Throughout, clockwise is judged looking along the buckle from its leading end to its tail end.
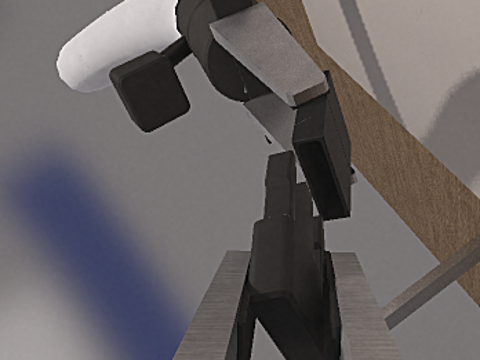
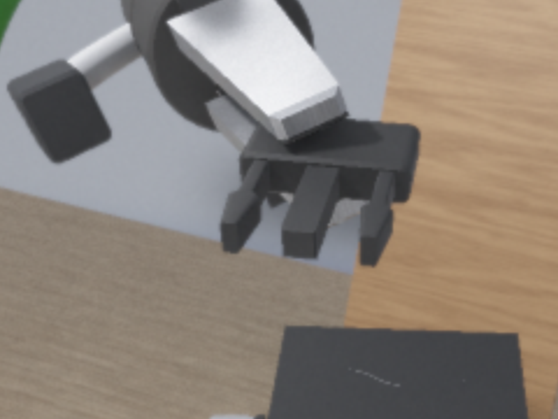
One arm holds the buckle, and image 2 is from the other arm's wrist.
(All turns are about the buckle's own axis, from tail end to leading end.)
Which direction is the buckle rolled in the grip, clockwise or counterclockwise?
Clockwise
